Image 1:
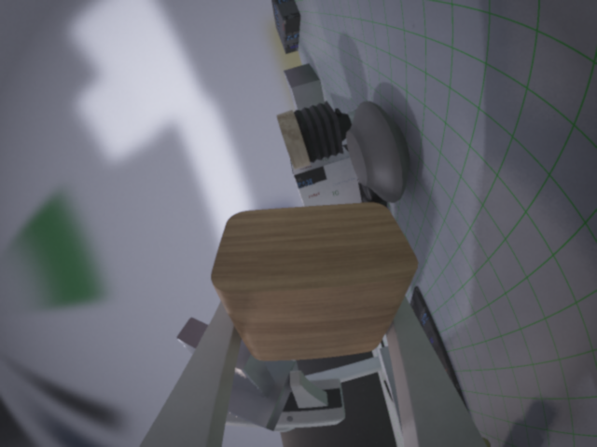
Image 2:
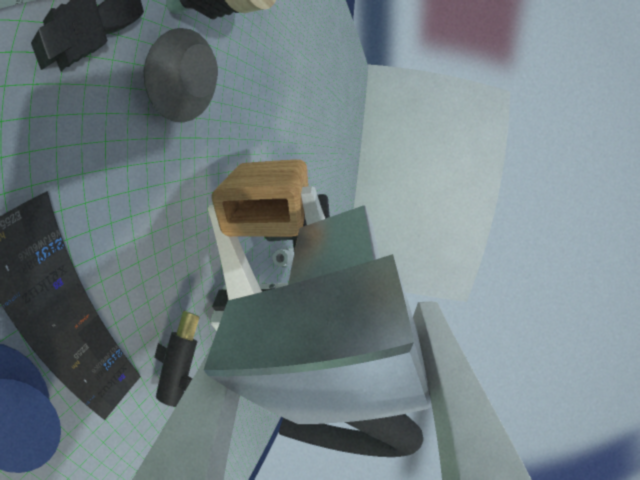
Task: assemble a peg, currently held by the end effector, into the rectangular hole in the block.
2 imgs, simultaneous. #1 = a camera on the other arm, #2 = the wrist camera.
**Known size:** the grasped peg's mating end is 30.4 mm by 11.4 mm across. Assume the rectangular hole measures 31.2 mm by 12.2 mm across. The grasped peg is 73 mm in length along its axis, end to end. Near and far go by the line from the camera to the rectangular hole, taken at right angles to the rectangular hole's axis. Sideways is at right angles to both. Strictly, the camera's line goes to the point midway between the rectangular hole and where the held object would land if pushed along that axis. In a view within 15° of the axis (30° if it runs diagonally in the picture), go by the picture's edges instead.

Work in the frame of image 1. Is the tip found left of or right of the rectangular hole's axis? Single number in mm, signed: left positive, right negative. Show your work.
Tip at (213,341), rectangular hole at (311,320)
Gap along the axis ≈ 5.5 mm
Pushed straight in, it lands at (208,335)
Its miss has a component of 102.3 px left
Scale that way ≈ 2.89 px/mm
Offset = 102.3 / 2.89 = 35.4 mm
Final answer: +35.4
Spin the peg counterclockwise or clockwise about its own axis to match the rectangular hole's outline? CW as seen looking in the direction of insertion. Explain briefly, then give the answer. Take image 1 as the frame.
Across its tip, its midline runs from (205,354) to (220,330)
Matched to the rectangular hole, that would run from (211,355) to (215,329)
So it's rolled about 22° counterclockwise
Final answer: clockwise
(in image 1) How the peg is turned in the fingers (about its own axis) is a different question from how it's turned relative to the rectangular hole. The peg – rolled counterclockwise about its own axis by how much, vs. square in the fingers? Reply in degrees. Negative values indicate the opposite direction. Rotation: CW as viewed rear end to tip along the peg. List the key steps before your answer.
Across its tip, its midline runs from (205,354) to (220,330)
Square in the fingers, that would run from (211,355) to (215,329)
So it's rolled about 22° counterclockwise
Final answer: +22
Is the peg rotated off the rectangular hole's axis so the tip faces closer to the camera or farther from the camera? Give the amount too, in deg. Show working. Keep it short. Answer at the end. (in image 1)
Tip at (213,341)
50 mm back along its center line: (245,379)
If it were straight, that would be at (244,377)
The difference has a component of 2.0 px closer to the camera
At about 1.68 px/mm, that's 2.0 / 1.68 = 1.2 mm
Its rear end leans asin(1.2 / 50) = 1° that way, so its tip points farther from the camera
Final answer: 1° farther
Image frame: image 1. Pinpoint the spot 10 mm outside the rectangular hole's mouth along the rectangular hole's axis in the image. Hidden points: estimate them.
(311,332)
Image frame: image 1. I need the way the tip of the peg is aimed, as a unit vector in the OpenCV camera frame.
[-0.05, -0.82, -0.57]
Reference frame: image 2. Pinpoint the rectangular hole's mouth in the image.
(255,211)
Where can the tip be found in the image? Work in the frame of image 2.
(335,227)
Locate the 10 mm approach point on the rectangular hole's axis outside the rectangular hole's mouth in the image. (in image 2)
(249,223)
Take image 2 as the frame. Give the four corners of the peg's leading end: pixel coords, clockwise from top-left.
(298,228), (365,204), (373,226), (309,247)
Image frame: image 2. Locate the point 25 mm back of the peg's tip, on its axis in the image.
(335,267)
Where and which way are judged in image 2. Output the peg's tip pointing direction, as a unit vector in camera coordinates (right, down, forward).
[0.05, -0.57, 0.82]
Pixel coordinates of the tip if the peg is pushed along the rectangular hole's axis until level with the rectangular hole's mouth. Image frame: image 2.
(335,220)
